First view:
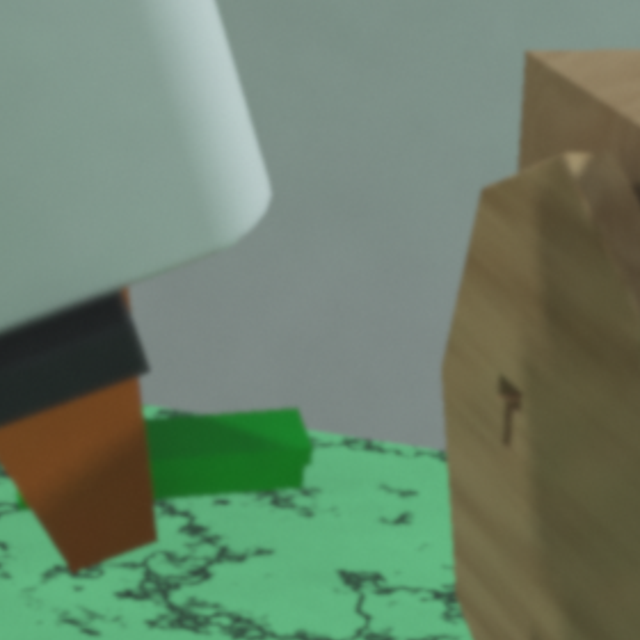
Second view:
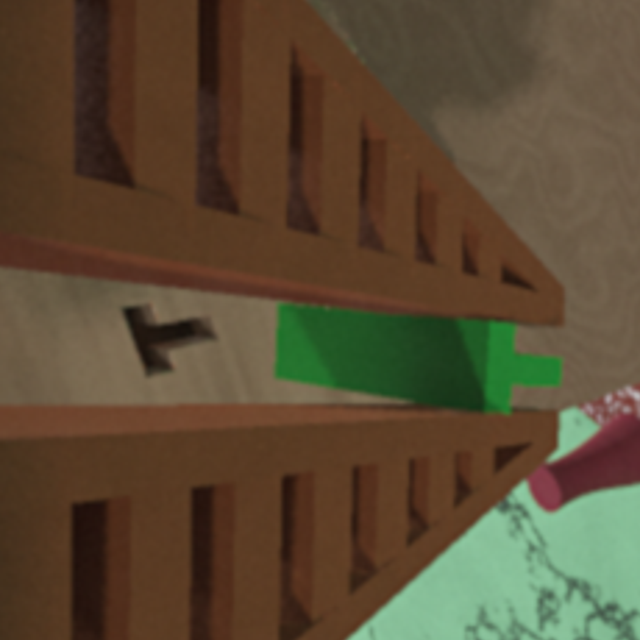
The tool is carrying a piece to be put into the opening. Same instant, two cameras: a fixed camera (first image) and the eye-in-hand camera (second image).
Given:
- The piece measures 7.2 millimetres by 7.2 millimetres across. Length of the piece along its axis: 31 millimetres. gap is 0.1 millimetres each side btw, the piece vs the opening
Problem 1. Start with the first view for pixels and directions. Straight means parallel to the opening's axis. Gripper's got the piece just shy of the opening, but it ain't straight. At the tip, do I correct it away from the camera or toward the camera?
Away
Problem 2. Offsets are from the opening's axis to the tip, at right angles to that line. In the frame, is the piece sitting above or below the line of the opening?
Below
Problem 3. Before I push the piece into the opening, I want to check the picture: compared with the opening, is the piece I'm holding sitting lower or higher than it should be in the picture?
lower
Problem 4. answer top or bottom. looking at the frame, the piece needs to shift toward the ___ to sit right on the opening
top
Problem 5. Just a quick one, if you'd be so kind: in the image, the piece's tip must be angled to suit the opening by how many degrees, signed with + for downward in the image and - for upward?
+2°
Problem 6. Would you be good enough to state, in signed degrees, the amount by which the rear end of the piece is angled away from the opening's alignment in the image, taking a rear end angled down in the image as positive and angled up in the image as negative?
+2°
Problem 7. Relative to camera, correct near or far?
Near
